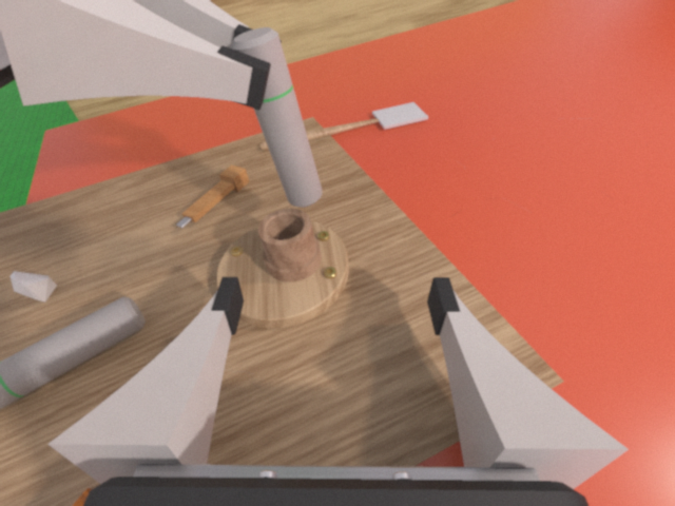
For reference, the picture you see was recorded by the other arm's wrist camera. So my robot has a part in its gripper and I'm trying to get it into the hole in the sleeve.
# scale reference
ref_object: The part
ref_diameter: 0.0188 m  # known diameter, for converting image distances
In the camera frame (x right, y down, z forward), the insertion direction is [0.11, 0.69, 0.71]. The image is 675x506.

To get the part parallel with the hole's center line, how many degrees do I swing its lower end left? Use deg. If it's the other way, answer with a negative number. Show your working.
Lower end at (306, 198)
50 mm back along its center line: (276, 107)
If it were straight, that would be at (288, 106)
The difference has a component of 11.4 px left
At about 2.32 px/mm, that's 11.4 / 2.32 = 4.9 mm
Its rear end leans asin(4.9 / 50) = 6° that way, so its lower end points right
=> 6
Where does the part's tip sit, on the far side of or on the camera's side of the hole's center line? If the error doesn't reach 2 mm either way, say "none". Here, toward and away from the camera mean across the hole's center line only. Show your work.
Lower end at (306, 198), hole at (284, 225)
Gap along the axis ≈ 2.1 mm
Pushed straight in, it lands at (306, 201)
Its miss has a component of 19.1 px away from the camera
Scale that way ≈ 1.24 px/mm
Offset = 19.1 / 1.24 = 15.4 mm
=> Far side
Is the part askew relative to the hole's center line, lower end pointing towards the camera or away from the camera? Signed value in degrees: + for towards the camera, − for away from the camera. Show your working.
If it were straight, the part would be seen about 52° from end-on
It's seen about 55° from end-on
Its rear end leans 55 - 52 = 3° away from the camera, so its lower end points towards the camera
=> 3
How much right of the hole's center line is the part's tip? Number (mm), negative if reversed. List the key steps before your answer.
Lower end at (306, 198), hole at (284, 225)
Gap along the axis ≈ 2.1 mm
Pushed straight in, it lands at (306, 201)
Its miss has a component of 26.8 px right
Scale that way ≈ 1.94 px/mm
Offset = 26.8 / 1.94 = 13.8 mm
=> 13.8
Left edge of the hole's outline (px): (265, 229)
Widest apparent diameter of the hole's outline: 38 px
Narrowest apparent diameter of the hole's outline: 25 px
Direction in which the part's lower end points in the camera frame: [0.21, 0.70, 0.68]
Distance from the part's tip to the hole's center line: 20.7 mm
